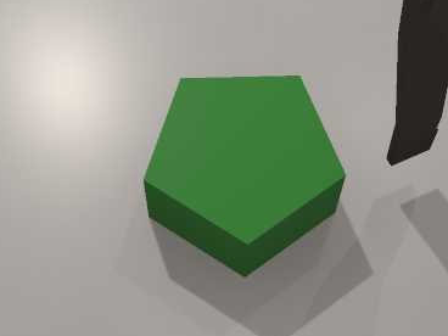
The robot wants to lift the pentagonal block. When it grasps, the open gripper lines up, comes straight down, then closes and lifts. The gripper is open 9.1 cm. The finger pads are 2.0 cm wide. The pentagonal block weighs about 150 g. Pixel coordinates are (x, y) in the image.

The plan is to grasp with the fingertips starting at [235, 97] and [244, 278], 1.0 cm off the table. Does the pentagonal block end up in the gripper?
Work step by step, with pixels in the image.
Way in: clear.
The fingers overlap it by 2.5 cm from their tips.
Width at the pads: 7.9 cm
Once gripped, the pads press on it head-on.
Weight: about 150 g
Center of mass: [242, 169], 0.4 cm horizontally from the middle of where it's gripped
The pads can hold that.
Answer: Yes
